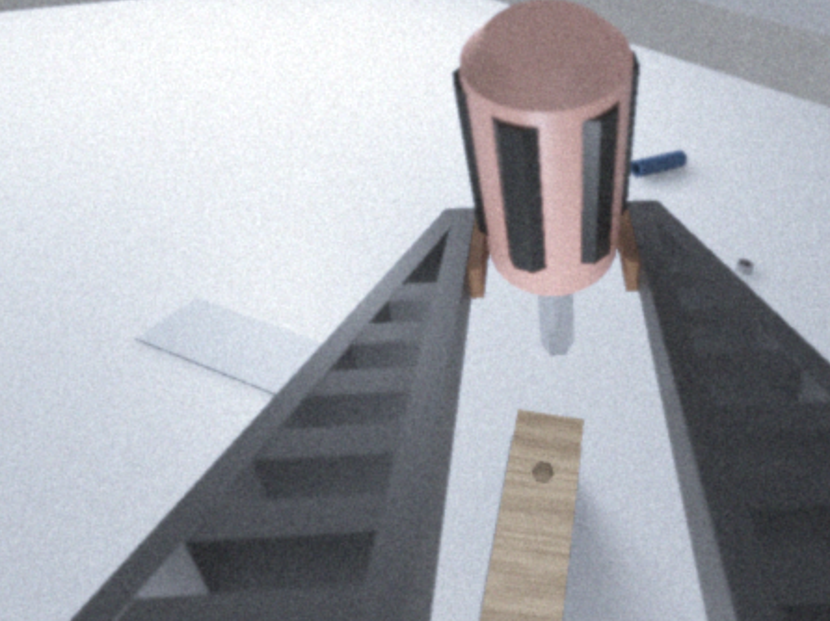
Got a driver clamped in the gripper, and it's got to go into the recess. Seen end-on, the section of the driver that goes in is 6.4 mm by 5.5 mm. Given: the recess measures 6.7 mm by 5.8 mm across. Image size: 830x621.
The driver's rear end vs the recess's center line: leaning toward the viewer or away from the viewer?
Away
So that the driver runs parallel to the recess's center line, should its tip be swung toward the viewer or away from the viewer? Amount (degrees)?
3.1° away
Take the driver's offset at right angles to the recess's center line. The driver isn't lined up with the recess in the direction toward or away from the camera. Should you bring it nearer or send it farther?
Nearer
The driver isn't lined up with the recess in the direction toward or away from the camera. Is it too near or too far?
Too far
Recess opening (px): (543, 472)
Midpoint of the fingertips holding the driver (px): (552, 219)
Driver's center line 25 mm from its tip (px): (554, 269)
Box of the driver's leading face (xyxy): [542, 330, 572, 356]
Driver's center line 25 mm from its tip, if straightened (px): (566, 278)
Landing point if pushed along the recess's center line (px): (539, 463)
